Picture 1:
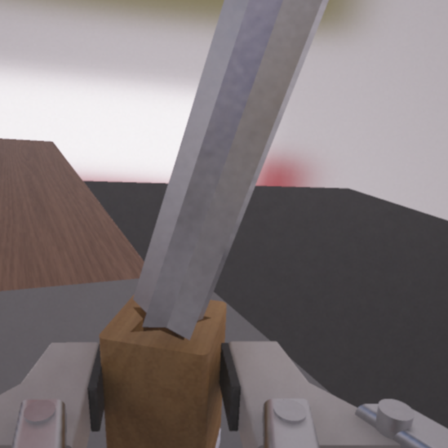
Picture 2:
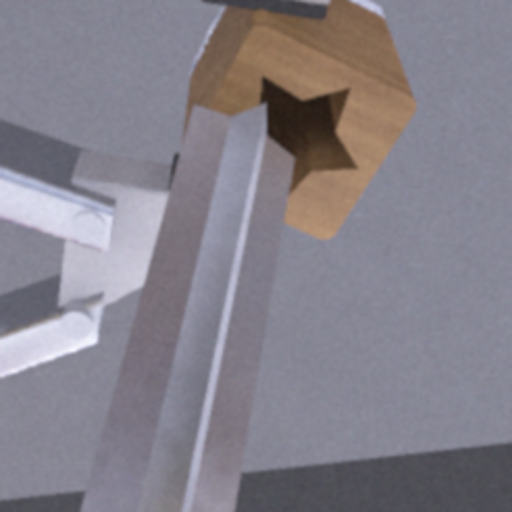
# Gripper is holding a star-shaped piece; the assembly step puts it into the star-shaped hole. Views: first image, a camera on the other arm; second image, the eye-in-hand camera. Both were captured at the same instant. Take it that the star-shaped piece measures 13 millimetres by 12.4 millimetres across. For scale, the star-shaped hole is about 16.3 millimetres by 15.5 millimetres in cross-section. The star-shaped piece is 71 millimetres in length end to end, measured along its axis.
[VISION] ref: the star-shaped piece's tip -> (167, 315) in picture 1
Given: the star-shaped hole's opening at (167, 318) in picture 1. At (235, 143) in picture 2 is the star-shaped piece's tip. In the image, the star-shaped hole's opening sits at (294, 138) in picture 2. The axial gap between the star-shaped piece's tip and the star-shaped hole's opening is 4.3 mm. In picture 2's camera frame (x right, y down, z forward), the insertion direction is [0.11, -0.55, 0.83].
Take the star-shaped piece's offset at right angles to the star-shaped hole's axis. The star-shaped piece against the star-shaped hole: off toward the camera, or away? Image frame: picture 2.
toward the camera
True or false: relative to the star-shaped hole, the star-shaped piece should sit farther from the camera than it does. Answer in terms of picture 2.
True
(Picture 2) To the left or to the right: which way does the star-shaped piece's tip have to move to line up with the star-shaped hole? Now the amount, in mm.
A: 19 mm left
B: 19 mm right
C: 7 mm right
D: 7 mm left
C
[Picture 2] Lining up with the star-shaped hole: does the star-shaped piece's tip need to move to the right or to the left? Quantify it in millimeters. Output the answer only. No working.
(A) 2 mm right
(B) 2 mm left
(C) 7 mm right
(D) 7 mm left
C
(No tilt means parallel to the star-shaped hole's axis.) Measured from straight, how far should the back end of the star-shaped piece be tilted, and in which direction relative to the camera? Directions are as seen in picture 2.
15°, toward the camera
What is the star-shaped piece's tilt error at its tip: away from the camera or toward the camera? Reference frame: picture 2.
The tip is off by 15° toward the camera.
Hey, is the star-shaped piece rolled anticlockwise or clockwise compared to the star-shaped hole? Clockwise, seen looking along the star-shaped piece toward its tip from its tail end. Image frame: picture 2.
anticlockwise
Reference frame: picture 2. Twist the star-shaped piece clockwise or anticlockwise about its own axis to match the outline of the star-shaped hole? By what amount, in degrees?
15 deg clockwise
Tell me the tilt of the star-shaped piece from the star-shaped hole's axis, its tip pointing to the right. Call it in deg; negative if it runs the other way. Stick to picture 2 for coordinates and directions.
9
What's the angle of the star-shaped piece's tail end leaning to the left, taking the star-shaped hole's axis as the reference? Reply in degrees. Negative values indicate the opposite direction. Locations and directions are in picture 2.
9
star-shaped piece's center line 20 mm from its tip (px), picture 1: (204, 210)
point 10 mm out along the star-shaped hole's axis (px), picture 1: (167, 270)
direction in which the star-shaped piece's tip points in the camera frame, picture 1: [-0.27, 0.87, 0.40]
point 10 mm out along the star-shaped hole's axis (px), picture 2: (297, 174)
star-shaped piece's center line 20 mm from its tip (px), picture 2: (206, 269)
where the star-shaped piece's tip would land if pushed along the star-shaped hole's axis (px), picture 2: (235, 129)
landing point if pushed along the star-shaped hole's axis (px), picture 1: (167, 336)
